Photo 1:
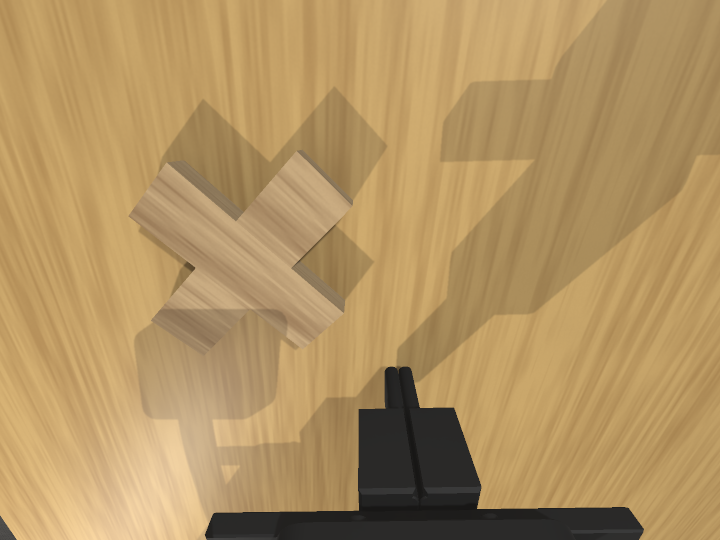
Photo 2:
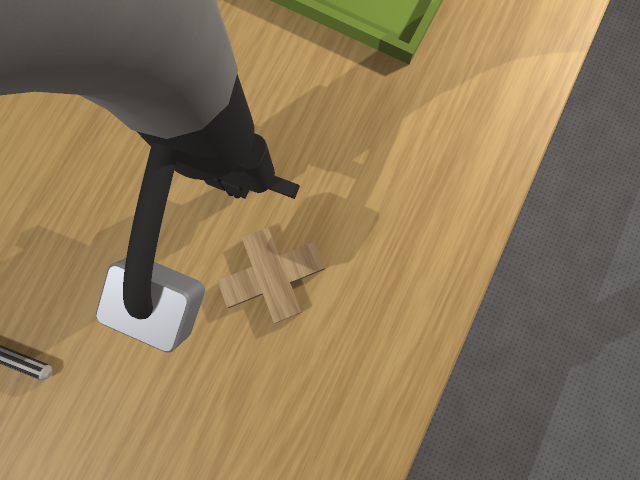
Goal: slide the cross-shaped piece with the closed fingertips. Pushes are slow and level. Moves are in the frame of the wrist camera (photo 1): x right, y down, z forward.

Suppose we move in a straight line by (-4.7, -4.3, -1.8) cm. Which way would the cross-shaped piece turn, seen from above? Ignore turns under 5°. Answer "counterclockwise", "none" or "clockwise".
none

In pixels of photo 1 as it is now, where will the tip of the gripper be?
(282, 291)

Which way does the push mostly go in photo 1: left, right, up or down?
left

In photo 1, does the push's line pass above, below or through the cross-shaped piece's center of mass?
Through it
